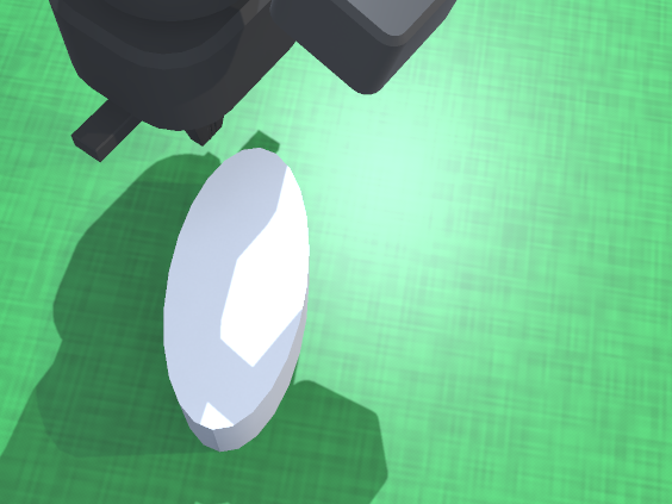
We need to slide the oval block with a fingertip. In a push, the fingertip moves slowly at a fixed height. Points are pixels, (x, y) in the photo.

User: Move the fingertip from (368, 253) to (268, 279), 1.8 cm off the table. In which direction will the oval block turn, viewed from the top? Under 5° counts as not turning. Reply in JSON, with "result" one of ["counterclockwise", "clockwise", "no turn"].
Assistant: {"result": "no turn"}
